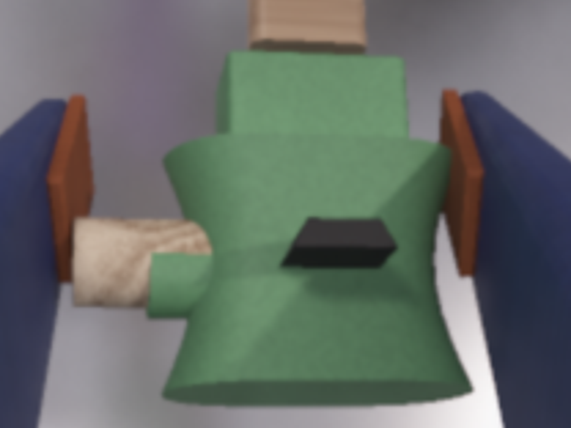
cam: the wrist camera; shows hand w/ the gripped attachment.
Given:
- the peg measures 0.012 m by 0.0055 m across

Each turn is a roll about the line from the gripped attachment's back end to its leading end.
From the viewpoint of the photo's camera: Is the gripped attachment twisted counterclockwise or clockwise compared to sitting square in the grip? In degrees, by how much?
clockwise, 8.7 deg
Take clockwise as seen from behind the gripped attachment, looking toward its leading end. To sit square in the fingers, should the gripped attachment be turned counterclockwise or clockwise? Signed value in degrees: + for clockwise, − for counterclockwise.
-8.7
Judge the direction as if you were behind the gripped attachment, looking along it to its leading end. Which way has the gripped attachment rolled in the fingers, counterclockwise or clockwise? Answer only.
clockwise
